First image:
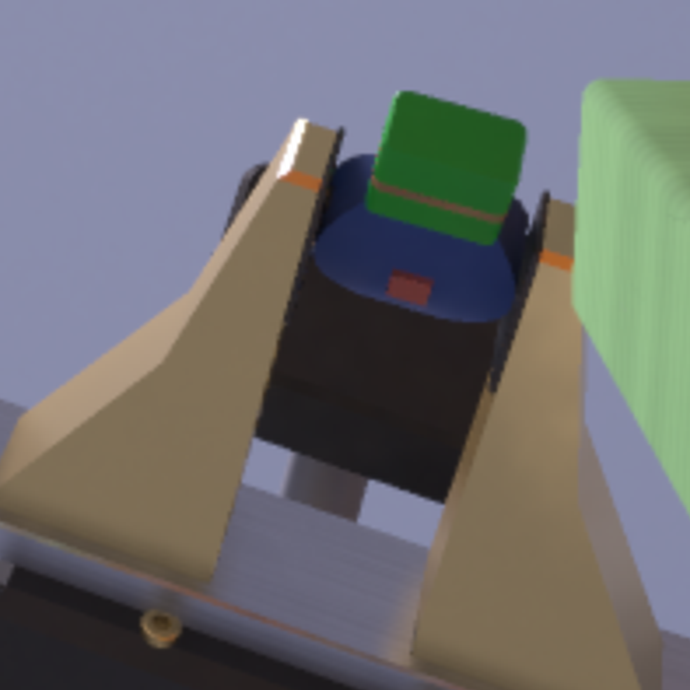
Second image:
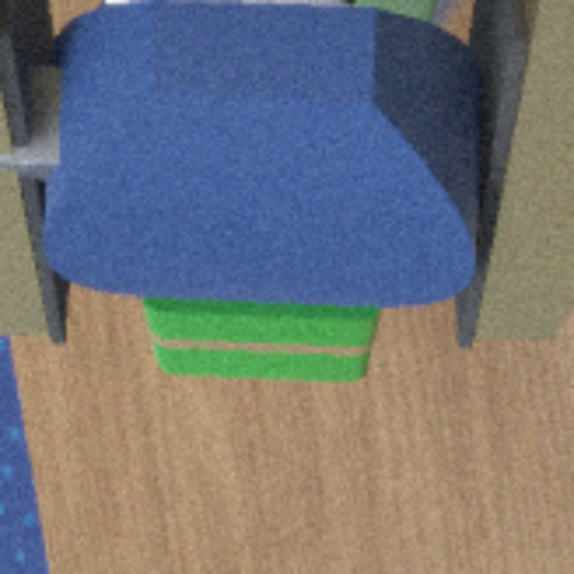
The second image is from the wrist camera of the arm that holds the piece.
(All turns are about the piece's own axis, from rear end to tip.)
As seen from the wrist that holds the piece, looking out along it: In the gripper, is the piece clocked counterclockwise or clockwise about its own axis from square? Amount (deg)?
2.0 degrees clockwise
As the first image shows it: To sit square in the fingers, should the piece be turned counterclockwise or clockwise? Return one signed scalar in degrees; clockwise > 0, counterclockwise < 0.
+2.0
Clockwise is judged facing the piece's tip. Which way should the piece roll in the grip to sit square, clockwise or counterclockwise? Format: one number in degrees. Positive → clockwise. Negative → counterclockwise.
+2.0
